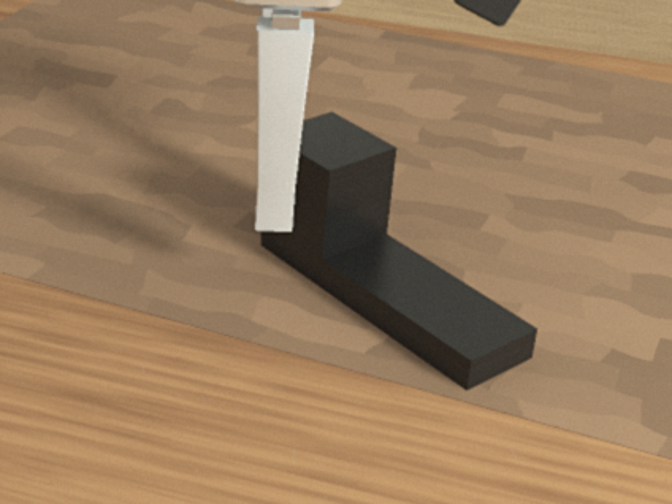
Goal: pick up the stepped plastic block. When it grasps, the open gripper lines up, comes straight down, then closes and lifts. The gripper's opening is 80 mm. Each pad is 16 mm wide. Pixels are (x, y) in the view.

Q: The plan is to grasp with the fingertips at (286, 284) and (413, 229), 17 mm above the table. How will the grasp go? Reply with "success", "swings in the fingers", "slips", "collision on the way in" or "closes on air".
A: success
